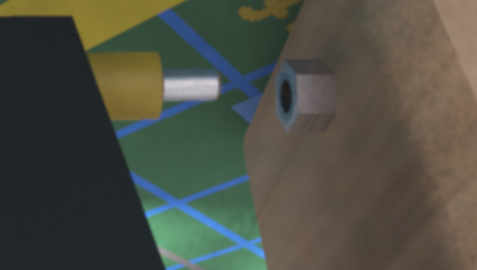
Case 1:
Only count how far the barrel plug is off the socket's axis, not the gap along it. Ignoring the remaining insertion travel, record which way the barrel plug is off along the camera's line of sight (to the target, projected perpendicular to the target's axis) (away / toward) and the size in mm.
Toward, 1.1 mm
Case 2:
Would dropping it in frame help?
Yes
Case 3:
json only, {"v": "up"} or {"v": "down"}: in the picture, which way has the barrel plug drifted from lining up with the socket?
{"v": "up"}
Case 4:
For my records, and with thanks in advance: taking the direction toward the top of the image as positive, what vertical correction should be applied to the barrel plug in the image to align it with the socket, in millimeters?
-2.3 mm
